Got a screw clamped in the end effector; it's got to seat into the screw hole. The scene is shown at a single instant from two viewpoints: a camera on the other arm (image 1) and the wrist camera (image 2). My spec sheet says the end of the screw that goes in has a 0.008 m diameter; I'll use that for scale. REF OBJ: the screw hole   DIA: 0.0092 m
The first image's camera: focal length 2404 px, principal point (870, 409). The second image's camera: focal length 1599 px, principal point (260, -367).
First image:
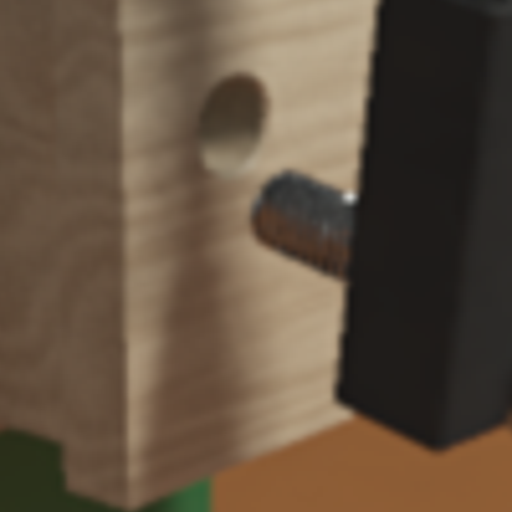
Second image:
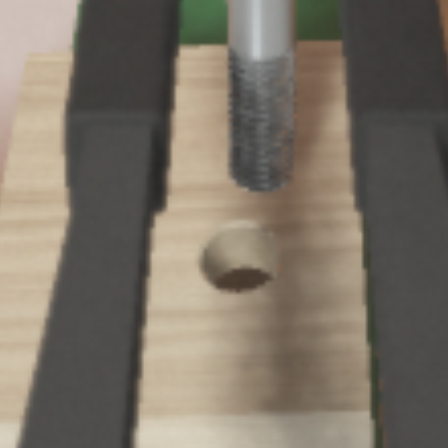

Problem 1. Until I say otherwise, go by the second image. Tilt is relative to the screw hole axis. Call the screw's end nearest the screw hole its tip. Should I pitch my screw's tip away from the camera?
Yes.

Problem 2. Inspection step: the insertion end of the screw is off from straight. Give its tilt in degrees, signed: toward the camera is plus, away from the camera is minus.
7°

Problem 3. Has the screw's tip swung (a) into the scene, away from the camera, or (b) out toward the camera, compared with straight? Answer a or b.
b

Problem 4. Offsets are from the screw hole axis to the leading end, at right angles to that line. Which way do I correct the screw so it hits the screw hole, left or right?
left

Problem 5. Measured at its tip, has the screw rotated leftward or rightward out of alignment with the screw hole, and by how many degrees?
Leftward, 4°

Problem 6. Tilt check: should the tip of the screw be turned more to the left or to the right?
right

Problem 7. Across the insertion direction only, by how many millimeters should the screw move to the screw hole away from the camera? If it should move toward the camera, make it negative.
-6 mm

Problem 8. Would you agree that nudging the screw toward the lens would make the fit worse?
No
